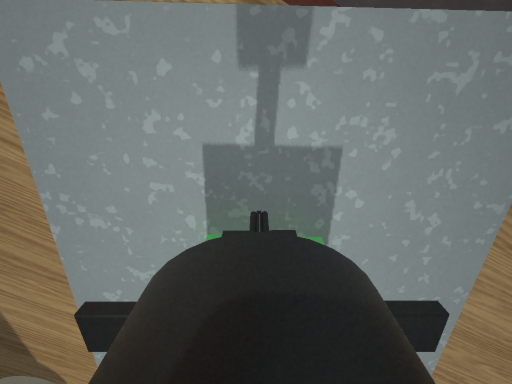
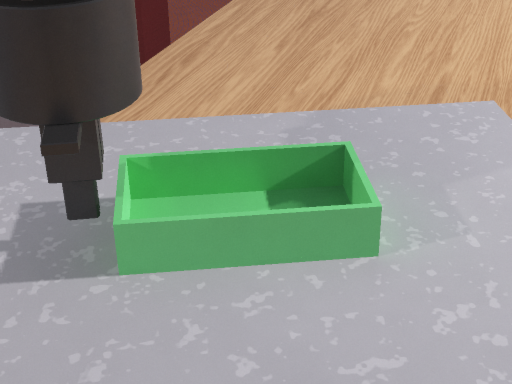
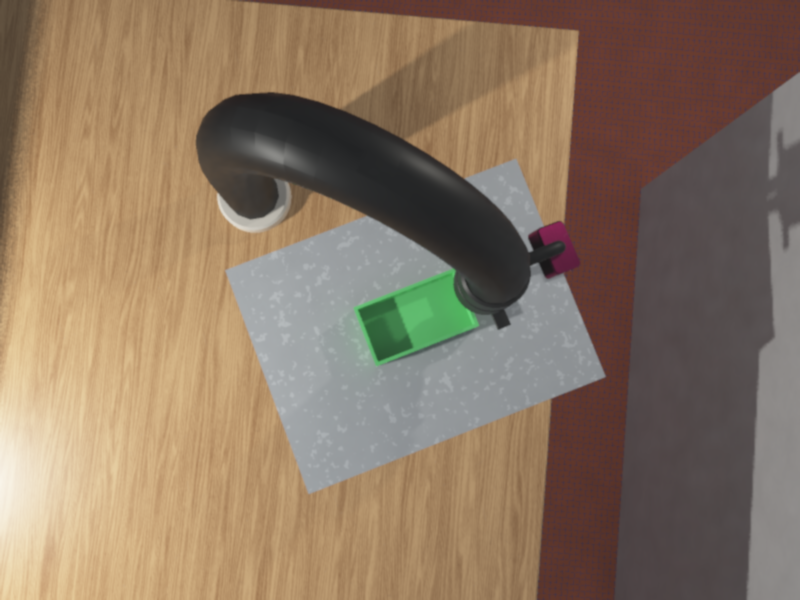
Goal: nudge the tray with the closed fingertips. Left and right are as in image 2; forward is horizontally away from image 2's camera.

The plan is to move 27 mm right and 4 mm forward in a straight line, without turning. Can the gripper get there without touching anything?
No
